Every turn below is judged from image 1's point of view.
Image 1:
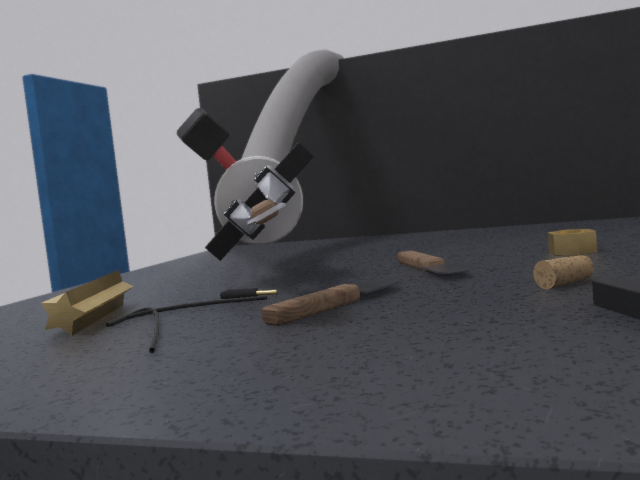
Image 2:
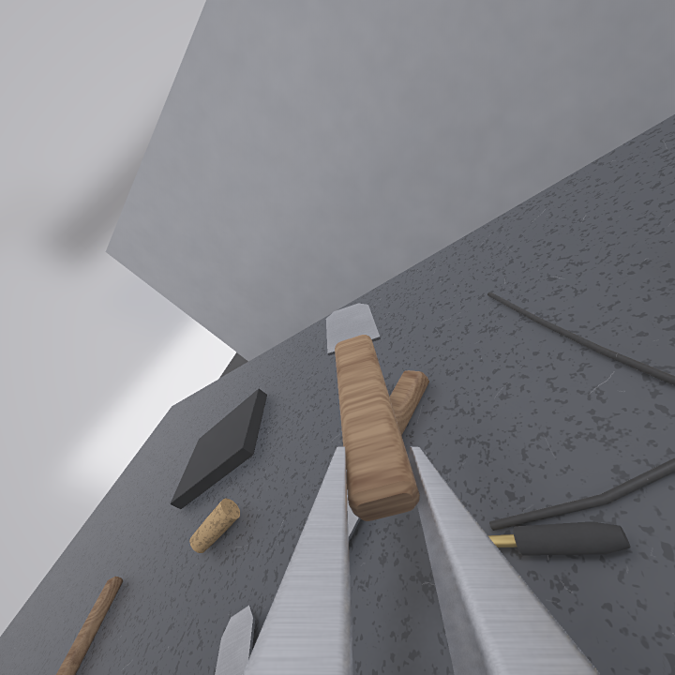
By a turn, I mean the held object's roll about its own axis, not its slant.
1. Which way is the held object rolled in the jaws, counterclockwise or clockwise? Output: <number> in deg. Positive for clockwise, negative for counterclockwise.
19
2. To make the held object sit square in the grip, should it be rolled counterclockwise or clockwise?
counterclockwise
